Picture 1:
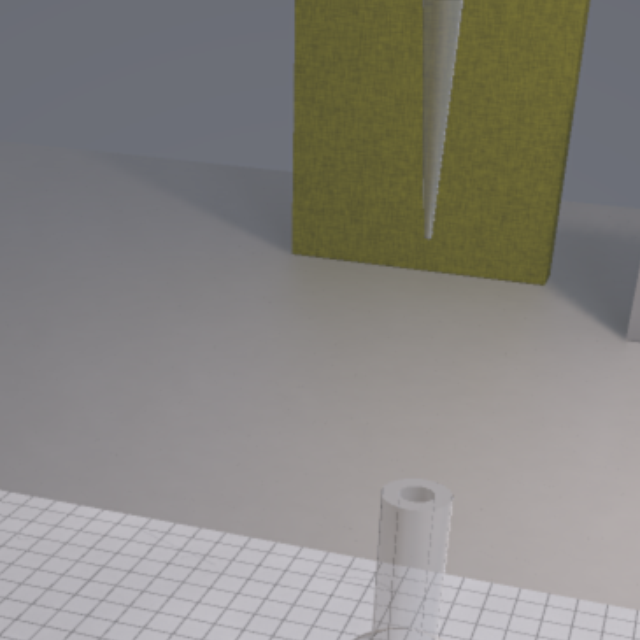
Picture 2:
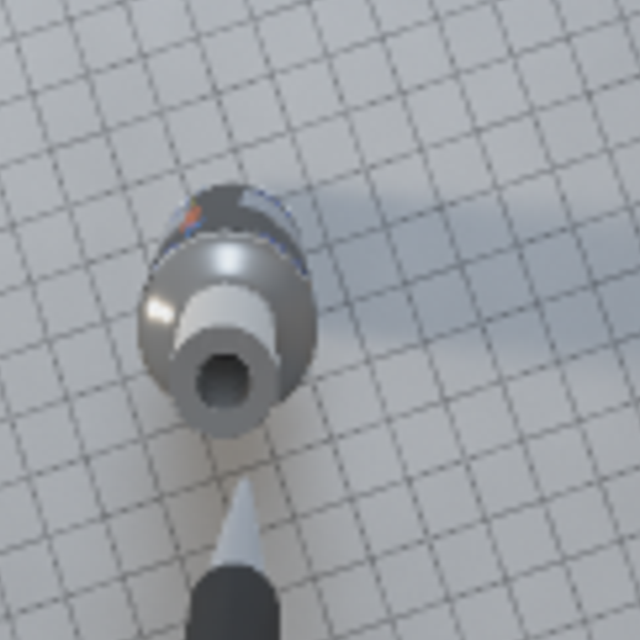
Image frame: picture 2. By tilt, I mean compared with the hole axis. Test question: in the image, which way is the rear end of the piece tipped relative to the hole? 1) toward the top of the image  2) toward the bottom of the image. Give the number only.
2
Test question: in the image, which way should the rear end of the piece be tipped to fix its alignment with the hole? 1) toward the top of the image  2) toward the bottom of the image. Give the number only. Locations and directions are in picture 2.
1
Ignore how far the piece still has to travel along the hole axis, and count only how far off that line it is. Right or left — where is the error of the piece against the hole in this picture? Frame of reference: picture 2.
Right
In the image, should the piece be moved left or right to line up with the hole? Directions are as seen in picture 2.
Left
